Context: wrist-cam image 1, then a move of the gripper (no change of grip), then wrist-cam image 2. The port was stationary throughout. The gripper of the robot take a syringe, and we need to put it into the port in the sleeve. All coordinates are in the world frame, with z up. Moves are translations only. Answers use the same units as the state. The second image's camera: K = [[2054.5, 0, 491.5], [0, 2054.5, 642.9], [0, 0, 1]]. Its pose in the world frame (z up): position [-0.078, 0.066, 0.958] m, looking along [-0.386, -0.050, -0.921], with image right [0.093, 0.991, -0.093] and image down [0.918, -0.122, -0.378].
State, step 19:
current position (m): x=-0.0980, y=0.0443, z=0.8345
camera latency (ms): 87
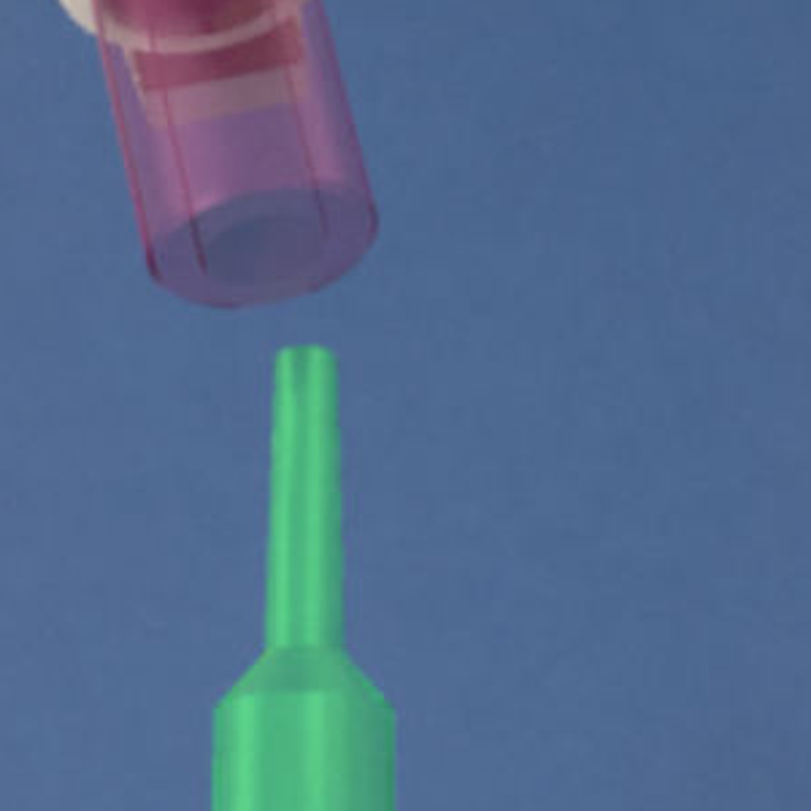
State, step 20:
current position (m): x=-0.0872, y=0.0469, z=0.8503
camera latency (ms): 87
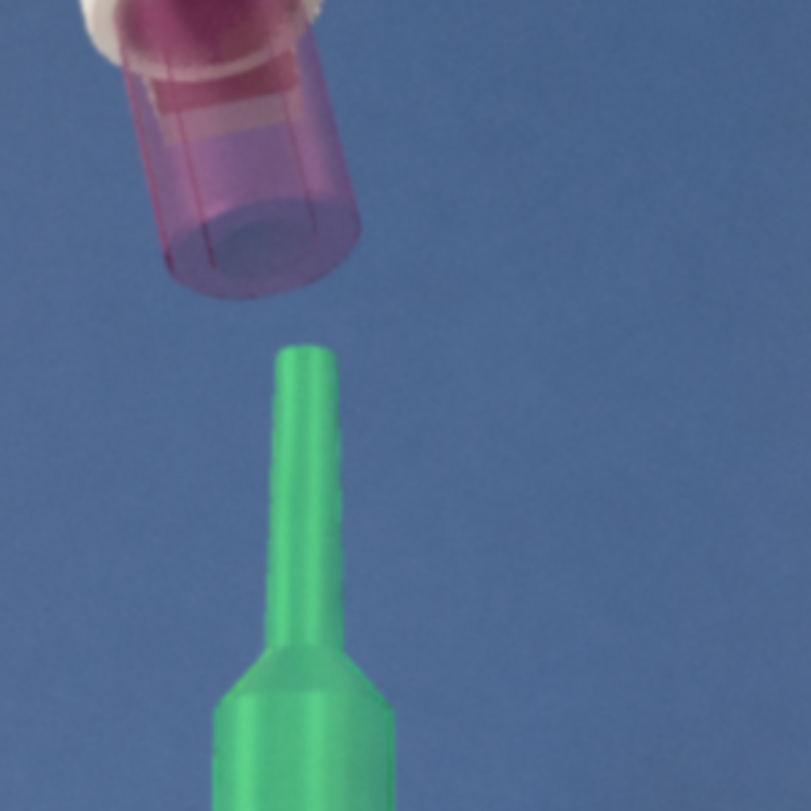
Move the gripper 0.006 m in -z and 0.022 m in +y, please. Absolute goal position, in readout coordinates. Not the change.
x=-0.0872, y=0.0689, z=0.8443

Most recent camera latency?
87 ms
